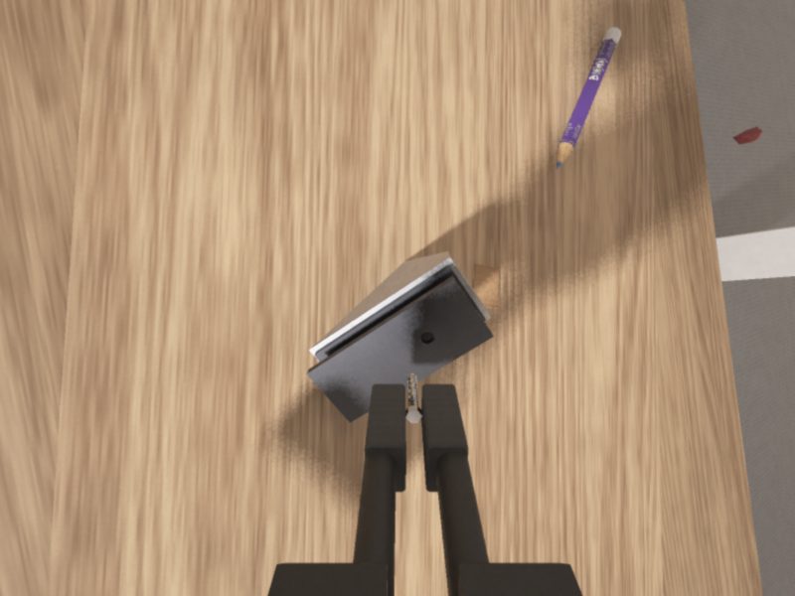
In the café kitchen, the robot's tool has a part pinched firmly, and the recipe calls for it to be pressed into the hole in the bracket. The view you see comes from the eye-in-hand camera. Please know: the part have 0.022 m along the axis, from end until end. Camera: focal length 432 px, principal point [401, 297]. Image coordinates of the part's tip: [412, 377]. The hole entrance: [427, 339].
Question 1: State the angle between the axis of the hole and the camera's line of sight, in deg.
26°

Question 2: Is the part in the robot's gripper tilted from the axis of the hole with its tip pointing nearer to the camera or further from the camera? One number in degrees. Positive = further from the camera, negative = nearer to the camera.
1

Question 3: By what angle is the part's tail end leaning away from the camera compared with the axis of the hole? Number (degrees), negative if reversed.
-1

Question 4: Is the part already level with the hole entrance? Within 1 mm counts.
no

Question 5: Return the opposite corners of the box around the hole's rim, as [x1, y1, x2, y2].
[421, 333, 433, 344]

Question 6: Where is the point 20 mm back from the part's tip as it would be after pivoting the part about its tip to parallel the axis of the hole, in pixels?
[413, 413]

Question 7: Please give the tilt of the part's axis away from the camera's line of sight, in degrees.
30°

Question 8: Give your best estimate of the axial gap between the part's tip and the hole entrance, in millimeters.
11.7 mm

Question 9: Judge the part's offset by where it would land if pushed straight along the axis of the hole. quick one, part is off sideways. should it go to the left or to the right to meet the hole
to the right

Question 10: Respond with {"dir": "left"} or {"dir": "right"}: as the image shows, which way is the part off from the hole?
{"dir": "left"}

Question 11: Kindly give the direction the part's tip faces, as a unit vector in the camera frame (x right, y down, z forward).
[0.00, -0.33, 0.94]

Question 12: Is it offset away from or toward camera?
Away

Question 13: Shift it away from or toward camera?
Toward

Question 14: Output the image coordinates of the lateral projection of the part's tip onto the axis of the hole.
[429, 354]

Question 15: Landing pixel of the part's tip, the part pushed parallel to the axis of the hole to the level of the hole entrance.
[411, 360]
